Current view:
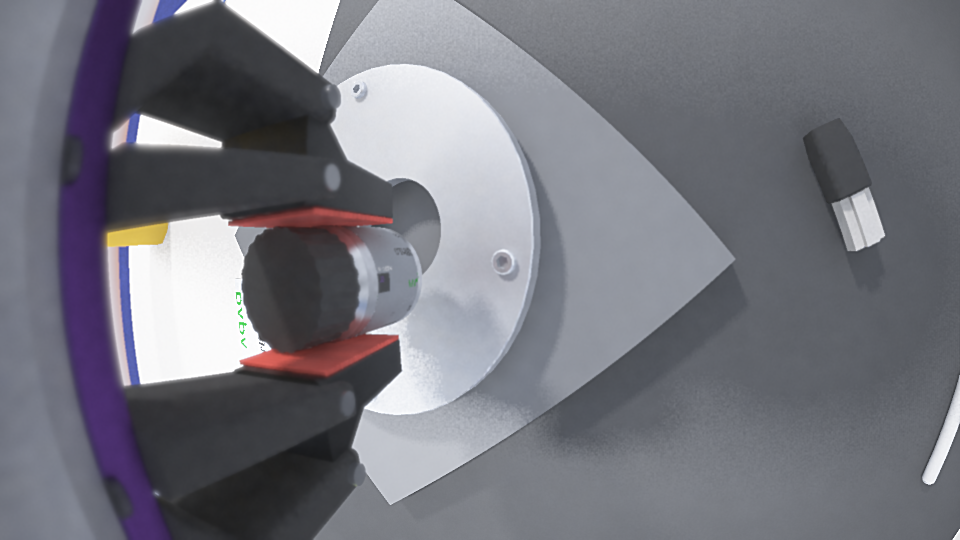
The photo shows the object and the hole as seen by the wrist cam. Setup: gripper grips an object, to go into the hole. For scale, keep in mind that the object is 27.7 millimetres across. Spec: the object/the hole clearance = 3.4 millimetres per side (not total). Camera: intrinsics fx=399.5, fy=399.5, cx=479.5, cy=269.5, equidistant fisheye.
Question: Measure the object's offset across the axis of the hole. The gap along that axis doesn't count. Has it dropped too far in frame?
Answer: Yes

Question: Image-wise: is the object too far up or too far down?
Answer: Too far down

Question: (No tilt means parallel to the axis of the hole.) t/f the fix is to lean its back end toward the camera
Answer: false

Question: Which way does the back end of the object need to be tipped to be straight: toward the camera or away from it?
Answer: The back end needs to be tipped away from the camera.

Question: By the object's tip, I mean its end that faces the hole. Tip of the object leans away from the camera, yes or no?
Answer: Yes

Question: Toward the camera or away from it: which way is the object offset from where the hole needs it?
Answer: Toward
